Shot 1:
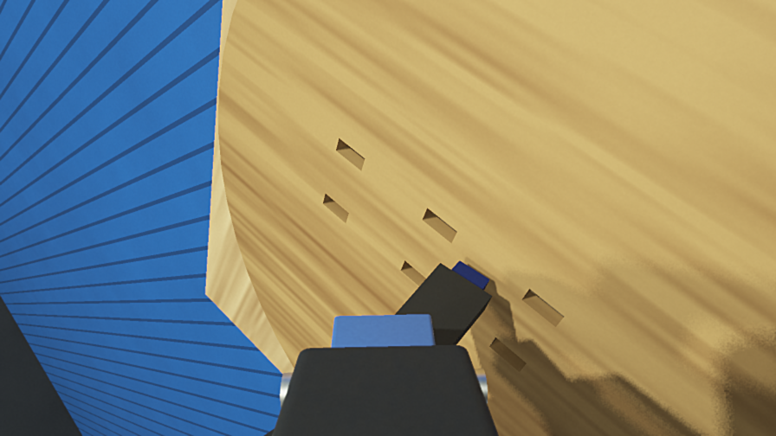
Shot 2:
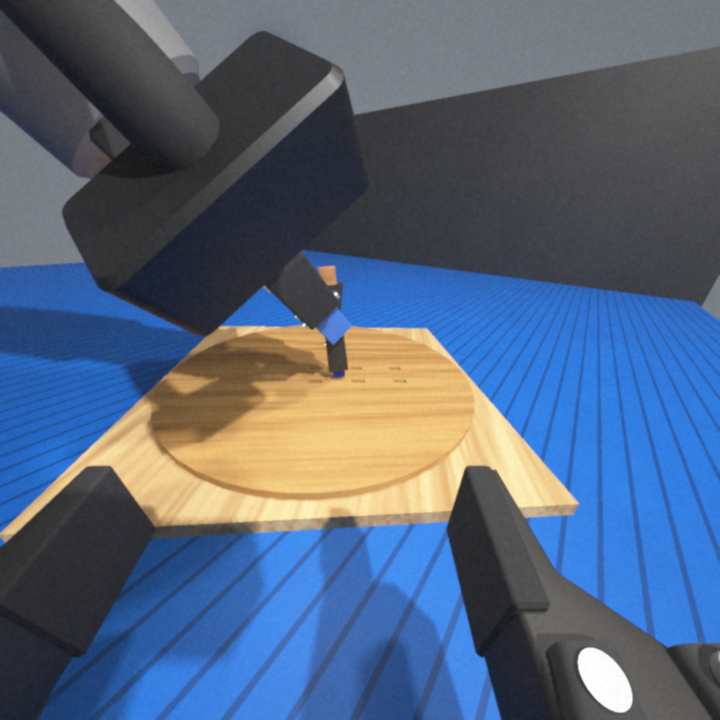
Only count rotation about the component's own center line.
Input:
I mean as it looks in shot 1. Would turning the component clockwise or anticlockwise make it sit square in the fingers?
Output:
anticlockwise

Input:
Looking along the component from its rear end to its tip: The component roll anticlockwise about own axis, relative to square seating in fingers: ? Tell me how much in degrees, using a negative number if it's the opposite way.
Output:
-17
